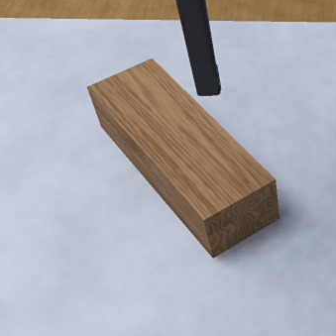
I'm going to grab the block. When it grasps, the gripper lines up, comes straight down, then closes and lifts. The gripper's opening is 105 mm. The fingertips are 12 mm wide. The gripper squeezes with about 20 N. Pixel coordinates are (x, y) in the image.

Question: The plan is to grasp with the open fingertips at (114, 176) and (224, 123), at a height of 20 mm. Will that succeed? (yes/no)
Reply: yes
